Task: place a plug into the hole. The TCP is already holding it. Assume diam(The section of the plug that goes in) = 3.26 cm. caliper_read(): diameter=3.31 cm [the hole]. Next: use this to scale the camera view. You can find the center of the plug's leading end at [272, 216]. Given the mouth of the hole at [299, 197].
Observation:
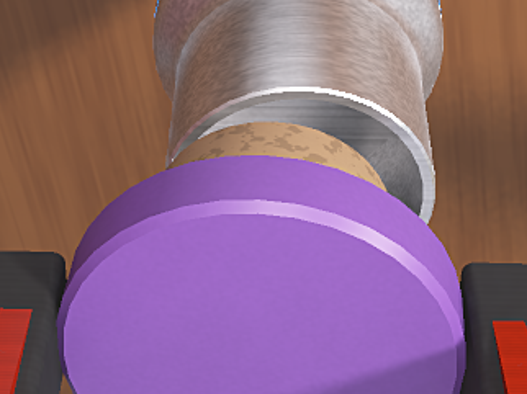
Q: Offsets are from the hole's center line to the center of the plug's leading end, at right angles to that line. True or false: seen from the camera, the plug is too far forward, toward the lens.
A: True
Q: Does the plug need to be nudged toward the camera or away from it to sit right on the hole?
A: Away from it
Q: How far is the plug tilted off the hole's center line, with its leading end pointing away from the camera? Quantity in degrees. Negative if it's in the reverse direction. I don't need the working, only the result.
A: 1.4
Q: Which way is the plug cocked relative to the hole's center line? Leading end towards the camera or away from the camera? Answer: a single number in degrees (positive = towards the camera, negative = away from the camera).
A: -1.4
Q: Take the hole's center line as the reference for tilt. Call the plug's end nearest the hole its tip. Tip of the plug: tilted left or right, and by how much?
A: Right by 3.0°
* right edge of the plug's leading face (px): [391, 221]
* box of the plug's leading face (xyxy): [155, 122, 391, 302]
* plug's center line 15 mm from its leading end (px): [264, 301]
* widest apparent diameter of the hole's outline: 247 px
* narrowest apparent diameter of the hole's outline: 185 px
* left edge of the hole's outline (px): [175, 196]
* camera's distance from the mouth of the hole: 17.8 cm
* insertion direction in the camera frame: [0.02, -0.57, 0.82]
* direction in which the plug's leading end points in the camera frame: [0.07, -0.54, 0.84]
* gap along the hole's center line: 8 mm
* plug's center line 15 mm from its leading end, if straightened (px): [271, 303]
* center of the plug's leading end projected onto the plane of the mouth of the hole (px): [273, 172]
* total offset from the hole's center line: 5 mm
